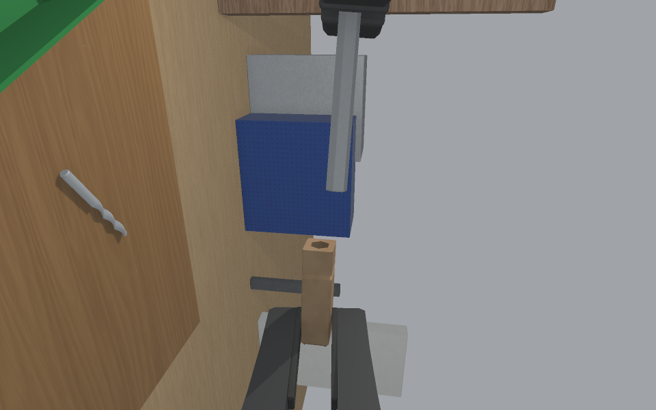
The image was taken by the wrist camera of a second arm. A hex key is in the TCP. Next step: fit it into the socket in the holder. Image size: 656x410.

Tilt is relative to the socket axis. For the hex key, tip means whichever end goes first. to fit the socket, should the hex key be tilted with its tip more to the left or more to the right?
right
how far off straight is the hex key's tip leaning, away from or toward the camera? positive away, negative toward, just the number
-8.7°
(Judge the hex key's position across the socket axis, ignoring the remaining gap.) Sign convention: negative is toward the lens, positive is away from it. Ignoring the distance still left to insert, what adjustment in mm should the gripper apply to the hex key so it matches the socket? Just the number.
11.9
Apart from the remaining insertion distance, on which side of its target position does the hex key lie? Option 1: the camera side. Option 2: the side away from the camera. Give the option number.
1
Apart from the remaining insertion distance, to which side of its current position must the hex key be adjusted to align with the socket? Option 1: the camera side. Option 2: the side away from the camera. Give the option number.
2
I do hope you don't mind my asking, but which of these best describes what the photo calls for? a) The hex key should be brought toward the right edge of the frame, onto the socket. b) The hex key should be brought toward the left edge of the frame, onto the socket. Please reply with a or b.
b
